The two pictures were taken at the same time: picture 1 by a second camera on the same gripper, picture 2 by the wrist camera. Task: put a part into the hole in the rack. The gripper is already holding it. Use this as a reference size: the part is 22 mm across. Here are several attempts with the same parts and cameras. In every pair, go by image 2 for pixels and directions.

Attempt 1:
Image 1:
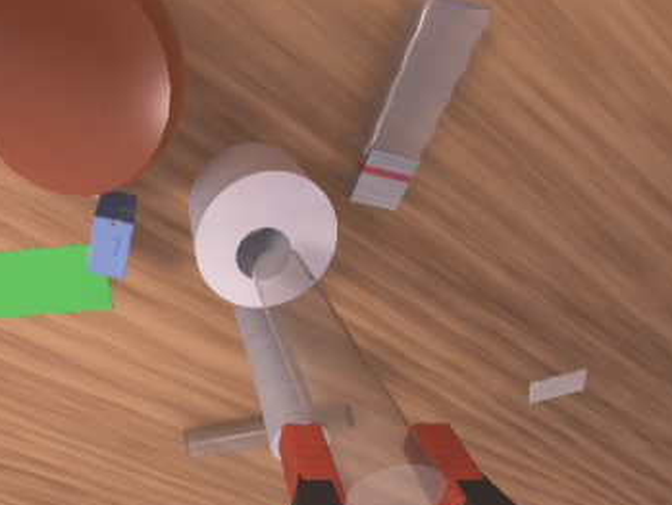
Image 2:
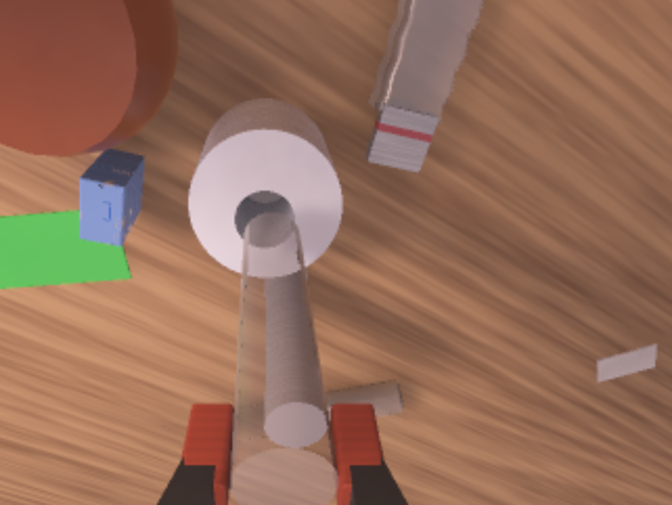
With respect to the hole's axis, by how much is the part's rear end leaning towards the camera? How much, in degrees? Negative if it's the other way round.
0

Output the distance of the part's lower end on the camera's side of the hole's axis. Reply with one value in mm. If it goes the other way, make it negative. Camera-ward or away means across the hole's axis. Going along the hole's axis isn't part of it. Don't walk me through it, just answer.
+0.1

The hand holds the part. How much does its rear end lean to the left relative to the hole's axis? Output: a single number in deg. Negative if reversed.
-1

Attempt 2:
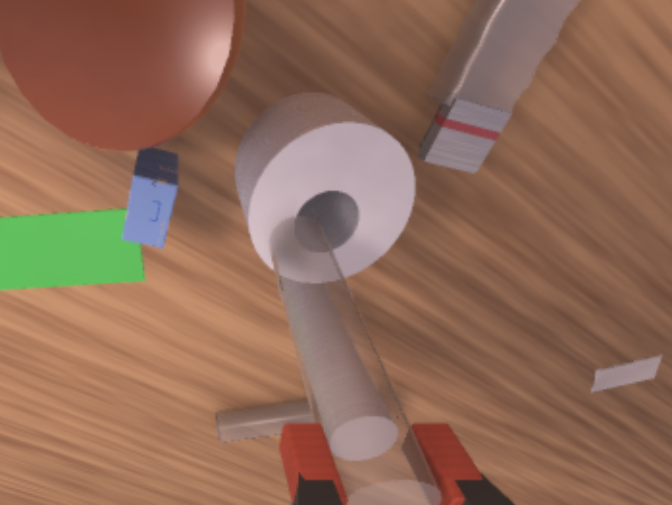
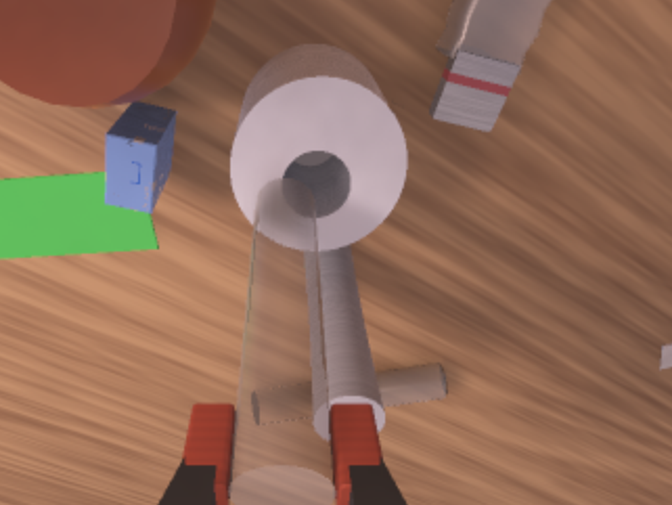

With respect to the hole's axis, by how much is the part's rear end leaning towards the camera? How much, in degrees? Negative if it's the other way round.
-5

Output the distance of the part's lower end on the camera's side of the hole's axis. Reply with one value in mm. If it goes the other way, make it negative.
-5.8

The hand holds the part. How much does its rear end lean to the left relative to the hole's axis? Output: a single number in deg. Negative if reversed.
+1
